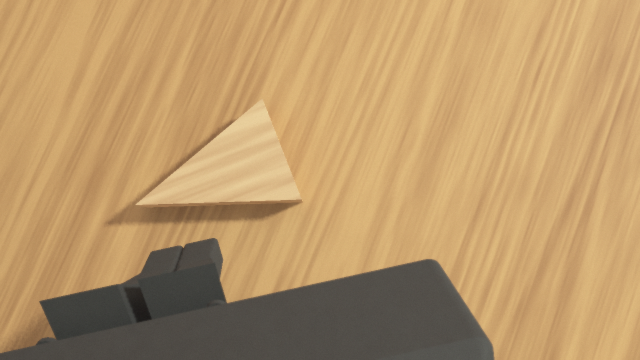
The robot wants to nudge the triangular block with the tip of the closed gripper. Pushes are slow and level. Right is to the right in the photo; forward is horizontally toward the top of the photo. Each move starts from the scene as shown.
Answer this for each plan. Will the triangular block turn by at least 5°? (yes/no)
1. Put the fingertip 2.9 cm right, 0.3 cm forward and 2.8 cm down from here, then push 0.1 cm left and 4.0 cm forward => yes
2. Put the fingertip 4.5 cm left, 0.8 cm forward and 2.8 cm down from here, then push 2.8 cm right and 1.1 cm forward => no
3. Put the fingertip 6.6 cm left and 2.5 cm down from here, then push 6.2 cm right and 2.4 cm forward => no
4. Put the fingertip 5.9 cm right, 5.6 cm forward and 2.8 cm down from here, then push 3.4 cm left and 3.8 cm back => yes
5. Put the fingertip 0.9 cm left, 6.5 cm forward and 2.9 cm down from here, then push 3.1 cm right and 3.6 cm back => yes
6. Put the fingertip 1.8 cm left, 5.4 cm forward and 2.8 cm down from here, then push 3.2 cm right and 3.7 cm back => yes
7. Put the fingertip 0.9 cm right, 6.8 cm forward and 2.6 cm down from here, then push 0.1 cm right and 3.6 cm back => yes
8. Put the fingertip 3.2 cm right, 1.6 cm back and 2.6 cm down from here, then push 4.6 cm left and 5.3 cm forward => yes
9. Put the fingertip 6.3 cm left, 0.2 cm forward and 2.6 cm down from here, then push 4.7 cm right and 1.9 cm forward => no
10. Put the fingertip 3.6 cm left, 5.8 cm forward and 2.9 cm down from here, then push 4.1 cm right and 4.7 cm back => yes
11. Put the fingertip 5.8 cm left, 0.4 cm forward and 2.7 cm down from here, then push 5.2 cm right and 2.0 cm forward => no
